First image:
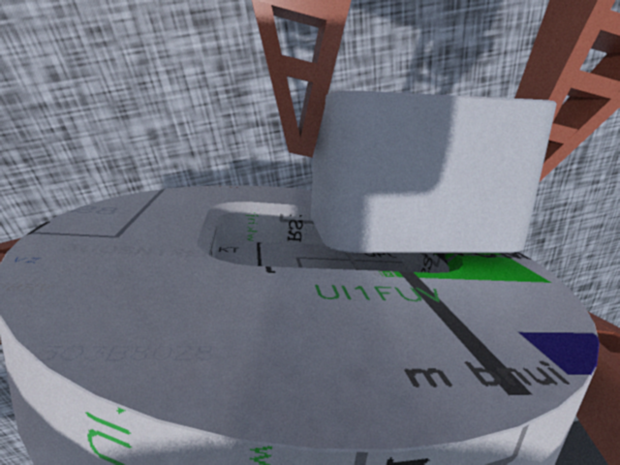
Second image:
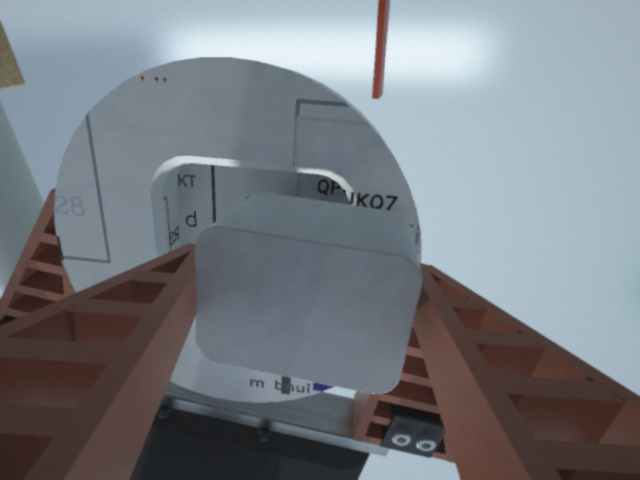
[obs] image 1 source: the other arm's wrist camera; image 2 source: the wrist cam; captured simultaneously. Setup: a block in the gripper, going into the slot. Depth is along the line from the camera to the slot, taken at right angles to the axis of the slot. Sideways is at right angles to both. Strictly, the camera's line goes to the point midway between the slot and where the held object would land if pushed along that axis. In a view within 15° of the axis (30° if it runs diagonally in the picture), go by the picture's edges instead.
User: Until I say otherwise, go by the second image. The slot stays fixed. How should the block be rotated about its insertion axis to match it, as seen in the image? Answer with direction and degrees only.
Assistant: counterclockwise 2.1 degrees
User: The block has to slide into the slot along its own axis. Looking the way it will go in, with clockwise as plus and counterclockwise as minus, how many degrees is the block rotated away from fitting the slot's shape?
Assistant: +2.1°
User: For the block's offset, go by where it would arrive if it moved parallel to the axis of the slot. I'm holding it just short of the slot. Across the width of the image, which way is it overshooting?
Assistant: To the right.
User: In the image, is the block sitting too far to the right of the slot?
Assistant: Yes
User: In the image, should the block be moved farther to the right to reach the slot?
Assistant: No
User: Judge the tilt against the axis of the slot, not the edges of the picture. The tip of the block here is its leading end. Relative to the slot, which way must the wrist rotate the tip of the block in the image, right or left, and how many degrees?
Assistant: Left, 4.2 degrees
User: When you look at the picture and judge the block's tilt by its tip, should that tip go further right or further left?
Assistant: The tip should go further left.
